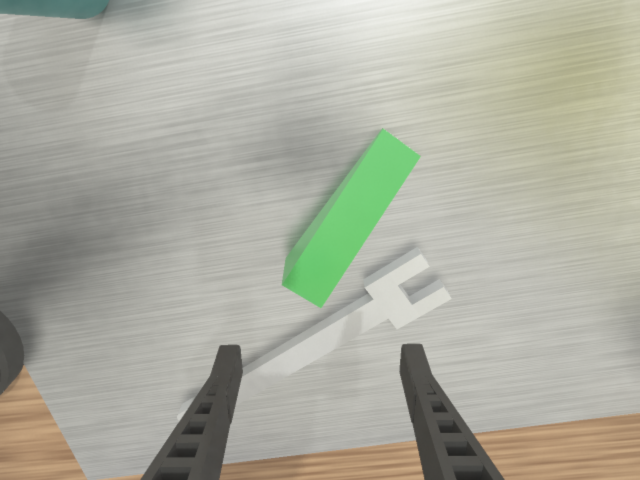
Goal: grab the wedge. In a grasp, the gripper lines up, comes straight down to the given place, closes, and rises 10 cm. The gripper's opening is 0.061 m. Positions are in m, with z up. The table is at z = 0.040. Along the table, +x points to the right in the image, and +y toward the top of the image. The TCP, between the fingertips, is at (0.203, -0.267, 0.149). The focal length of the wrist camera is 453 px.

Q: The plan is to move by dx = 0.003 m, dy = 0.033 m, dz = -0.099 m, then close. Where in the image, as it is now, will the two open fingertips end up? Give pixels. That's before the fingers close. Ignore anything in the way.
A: (270, 194) and (380, 194)

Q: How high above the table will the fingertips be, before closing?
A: 0.010 m

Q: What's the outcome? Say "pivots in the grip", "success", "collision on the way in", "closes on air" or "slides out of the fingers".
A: collision on the way in
